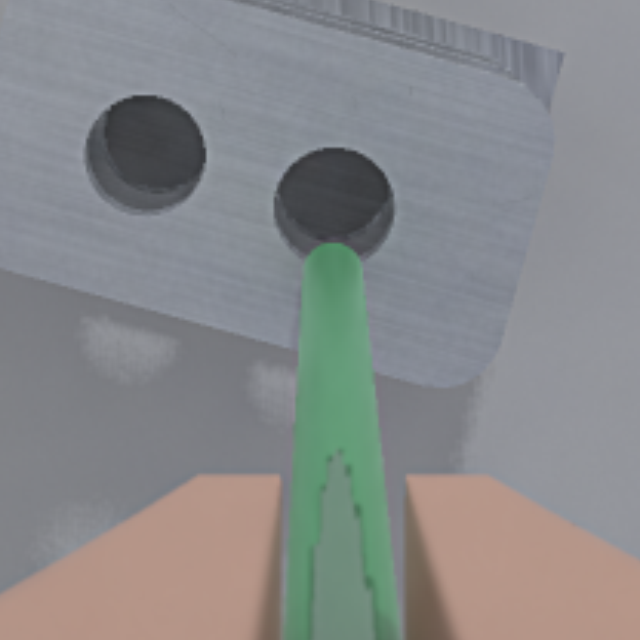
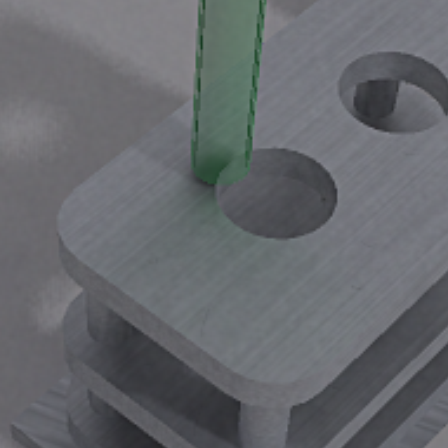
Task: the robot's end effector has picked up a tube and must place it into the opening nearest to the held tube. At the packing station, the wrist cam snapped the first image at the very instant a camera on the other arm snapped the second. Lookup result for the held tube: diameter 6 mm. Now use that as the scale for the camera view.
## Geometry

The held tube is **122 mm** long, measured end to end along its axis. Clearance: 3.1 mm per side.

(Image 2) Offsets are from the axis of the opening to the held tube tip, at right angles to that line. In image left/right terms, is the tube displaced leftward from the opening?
Yes

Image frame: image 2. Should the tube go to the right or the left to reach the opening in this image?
The right

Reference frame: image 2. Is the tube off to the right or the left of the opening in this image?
The left

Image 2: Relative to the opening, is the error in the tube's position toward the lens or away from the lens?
Away from the lens

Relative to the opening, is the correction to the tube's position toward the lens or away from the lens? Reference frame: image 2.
Toward the lens
